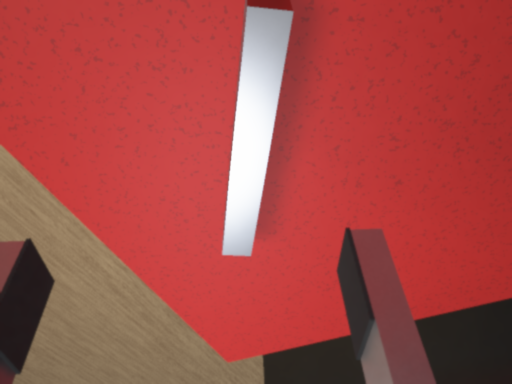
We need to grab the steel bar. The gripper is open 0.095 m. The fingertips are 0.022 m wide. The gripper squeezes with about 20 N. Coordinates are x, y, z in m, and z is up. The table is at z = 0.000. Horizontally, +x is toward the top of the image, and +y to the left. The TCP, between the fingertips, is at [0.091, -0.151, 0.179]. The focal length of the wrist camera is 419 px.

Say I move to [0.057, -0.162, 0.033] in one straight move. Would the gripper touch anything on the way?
No

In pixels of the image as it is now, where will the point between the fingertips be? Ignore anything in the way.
[231, 105]

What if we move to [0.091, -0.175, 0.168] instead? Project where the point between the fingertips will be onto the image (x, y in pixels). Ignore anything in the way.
[265, 228]

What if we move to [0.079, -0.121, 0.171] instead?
[110, 262]

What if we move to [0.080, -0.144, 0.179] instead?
[174, 276]

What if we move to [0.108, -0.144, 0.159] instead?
[168, 175]
